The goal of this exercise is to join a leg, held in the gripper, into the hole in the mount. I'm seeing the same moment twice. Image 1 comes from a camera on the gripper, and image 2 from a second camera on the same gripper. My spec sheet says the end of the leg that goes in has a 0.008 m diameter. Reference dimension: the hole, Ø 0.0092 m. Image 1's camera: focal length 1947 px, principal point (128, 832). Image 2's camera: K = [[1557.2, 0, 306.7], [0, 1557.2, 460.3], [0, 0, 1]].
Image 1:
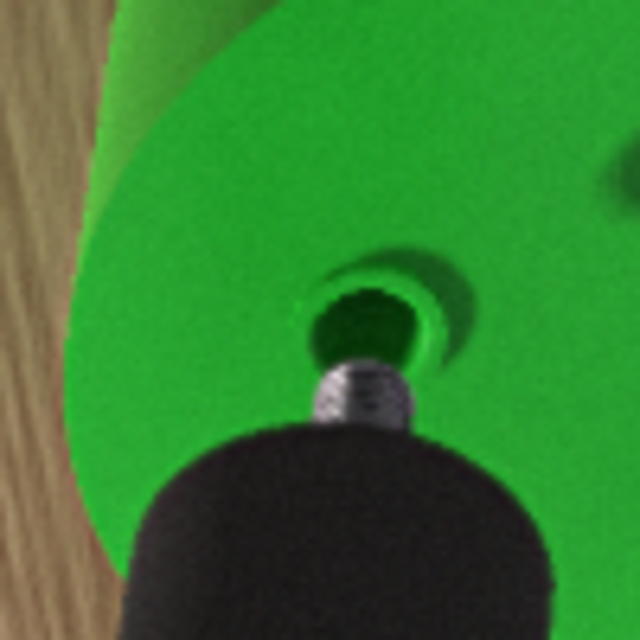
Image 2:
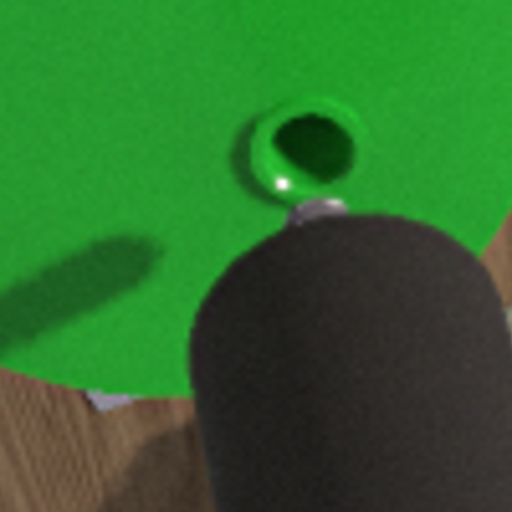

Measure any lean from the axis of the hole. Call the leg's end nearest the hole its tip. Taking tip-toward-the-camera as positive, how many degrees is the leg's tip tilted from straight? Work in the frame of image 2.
-3.6 degrees
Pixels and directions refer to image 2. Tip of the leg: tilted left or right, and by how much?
Left by 6.1°
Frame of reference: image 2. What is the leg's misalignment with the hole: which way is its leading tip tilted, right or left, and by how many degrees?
Left, 6.1 degrees
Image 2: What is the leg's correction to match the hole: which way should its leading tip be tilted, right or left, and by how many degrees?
Right, 6.1 degrees
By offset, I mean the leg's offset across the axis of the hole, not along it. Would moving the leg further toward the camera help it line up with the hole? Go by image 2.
Yes
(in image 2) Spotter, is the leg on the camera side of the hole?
No
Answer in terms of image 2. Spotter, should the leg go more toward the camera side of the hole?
Yes
